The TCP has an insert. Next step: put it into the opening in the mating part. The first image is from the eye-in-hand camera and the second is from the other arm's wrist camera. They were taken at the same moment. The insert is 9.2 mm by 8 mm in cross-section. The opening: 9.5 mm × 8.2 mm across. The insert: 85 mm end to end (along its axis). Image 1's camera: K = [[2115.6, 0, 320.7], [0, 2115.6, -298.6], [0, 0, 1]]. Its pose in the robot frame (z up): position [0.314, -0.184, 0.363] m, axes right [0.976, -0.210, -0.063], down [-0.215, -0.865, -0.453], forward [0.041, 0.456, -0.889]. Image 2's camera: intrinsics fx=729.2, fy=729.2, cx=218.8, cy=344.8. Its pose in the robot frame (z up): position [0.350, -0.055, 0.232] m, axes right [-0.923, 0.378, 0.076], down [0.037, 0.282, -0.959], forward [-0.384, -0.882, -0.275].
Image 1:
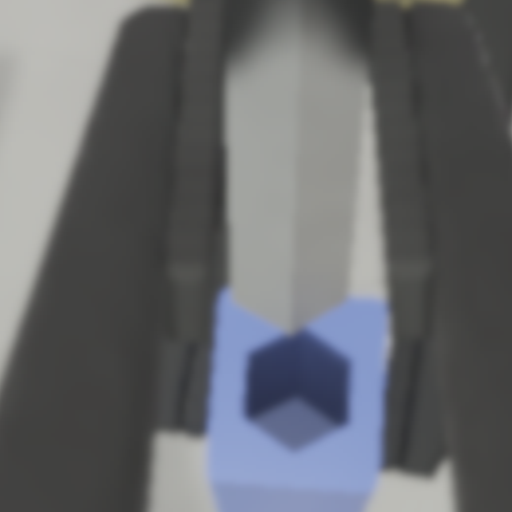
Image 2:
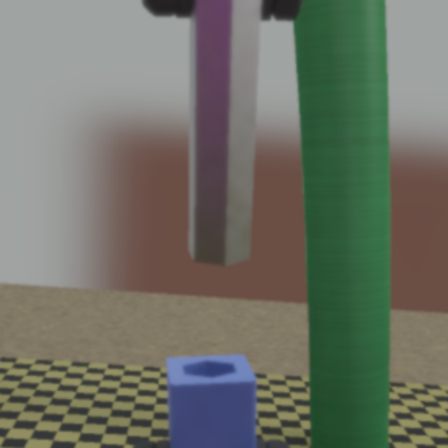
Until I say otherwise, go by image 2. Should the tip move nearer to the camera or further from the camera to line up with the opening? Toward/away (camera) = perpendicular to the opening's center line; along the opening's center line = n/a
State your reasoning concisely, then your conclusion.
Tip at (219, 254), opening at (209, 368)
Gap along the axis ≈ 18.7 mm
Pushed straight in, it lands at (220, 378)
Its miss has a component of 10.2 px nearer to the camera
Scale that way ≈ 1.97 px/mm
Offset = 10.2 / 1.97 = 5.2 mm
So: further
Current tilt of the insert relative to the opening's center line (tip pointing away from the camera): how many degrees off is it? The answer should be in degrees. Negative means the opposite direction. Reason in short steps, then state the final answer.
If it were straight, the insert would be seen about 82° from end-on
It's seen about 70° from end-on
Its back end leans 82 - 70 = 12° nearer to the camera, so its tip points further from the camera
So: 12
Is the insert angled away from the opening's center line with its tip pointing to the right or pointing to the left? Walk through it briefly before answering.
Tip at (219, 254)
30 mm back along its center line: (224, 26)
If it were straight, that would be at (216, 28)
The difference has a component of 7.1 px to the right
At about 7.78 px/mm, that's 7.1 / 7.78 = 0.9 mm
Its back end leans asin(0.9 / 30) = 2° that way, so its tip points to the left
So: left
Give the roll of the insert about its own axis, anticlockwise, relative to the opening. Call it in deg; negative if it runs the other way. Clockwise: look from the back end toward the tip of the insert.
5
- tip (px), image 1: (289, 269)
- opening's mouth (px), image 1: (297, 388)
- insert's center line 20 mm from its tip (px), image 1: (293, 140)
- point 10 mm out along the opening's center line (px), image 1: (299, 368)
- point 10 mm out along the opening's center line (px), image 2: (208, 306)
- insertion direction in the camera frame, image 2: [0.01, 0.96, 0.27]
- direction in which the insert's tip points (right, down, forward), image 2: [-0.02, 0.89, 0.46]
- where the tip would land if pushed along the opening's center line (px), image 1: (287, 315)
